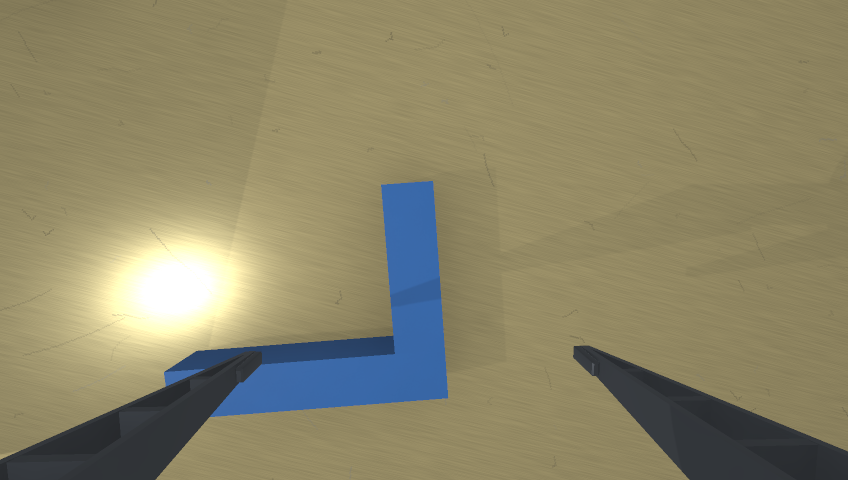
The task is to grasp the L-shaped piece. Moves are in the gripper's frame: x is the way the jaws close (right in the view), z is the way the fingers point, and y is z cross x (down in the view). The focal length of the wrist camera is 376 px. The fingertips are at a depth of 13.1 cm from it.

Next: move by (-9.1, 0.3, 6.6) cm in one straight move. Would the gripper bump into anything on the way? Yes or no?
Yes

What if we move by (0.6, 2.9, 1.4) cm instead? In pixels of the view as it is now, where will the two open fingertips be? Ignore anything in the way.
(296, 415) and (570, 409)

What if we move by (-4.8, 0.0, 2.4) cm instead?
(167, 335) and (433, 331)

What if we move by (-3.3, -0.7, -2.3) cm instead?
(109, 367) and (490, 360)

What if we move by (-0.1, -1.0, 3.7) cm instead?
(293, 302) and (537, 298)
